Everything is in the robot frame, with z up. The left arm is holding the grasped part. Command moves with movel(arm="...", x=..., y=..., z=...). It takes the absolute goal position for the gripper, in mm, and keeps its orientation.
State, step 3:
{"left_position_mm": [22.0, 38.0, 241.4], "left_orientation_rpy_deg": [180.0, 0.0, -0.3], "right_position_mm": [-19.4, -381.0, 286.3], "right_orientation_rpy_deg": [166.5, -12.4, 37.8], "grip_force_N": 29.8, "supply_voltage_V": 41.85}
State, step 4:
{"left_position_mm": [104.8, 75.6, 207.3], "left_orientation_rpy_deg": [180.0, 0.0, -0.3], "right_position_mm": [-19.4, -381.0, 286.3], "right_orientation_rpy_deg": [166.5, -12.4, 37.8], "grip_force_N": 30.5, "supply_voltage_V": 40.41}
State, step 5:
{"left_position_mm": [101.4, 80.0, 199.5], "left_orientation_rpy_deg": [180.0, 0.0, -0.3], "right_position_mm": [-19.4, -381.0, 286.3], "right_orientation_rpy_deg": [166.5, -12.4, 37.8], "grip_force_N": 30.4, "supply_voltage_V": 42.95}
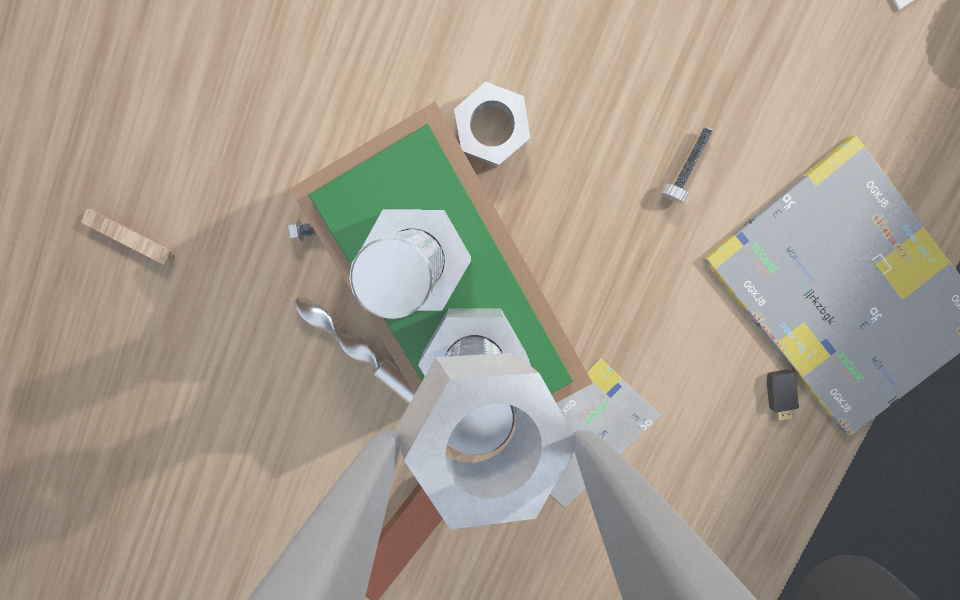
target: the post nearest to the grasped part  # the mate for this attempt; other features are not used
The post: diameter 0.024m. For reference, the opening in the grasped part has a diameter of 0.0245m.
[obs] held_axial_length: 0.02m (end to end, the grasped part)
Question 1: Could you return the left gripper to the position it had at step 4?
movel(arm="left", x=104.8, y=75.6, z=207.3)

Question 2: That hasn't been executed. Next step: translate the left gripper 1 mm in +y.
movel(arm="left", x=101.4, y=81.0, z=199.5)

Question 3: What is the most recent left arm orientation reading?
[180.0, 0.0, -0.3]
